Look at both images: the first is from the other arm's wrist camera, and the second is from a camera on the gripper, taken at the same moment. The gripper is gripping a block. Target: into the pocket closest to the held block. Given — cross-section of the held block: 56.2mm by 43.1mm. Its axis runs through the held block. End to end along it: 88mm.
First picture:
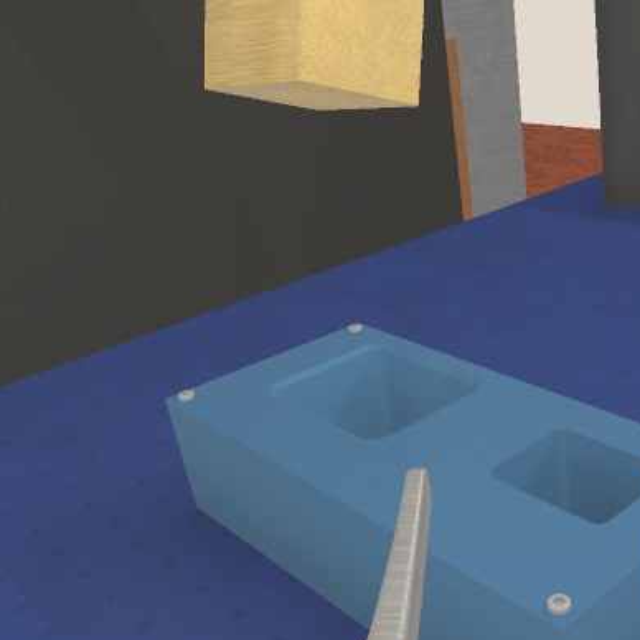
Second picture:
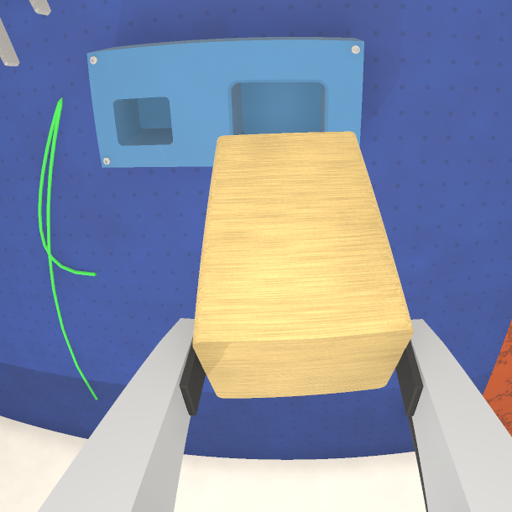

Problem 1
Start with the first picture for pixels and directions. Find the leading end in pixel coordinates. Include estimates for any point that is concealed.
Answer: (310, 97)

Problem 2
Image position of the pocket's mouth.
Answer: (375, 385)

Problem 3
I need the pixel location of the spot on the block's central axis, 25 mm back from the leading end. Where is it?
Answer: (313, 12)

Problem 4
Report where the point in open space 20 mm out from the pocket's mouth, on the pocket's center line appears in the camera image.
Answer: (366, 334)

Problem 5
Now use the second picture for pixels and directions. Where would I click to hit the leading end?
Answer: (287, 174)

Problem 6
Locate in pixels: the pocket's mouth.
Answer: (278, 118)

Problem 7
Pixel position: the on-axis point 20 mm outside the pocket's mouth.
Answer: (276, 126)

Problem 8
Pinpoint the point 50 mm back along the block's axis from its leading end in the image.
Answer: (294, 268)

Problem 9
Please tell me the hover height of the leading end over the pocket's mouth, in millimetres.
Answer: 98 mm

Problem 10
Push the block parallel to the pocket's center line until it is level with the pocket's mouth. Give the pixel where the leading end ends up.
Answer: (292, 119)

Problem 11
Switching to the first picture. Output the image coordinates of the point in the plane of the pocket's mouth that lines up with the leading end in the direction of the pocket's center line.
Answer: (359, 378)

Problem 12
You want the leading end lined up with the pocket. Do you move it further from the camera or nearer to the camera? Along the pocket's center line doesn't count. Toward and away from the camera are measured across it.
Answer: nearer

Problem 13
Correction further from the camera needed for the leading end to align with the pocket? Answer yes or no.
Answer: no

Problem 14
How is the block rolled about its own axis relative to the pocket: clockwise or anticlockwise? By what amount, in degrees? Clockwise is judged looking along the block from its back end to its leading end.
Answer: 0.0°

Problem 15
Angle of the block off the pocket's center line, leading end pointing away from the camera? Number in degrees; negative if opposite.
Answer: -13.7

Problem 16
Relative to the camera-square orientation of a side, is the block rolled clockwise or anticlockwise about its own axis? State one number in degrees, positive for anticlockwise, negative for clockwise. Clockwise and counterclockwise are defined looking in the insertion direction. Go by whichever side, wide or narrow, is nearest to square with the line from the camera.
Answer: +32.9

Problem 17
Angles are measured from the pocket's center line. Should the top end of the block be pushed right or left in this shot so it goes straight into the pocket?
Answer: Left.

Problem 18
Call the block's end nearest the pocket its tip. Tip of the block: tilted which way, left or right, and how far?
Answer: 11.9° to the left
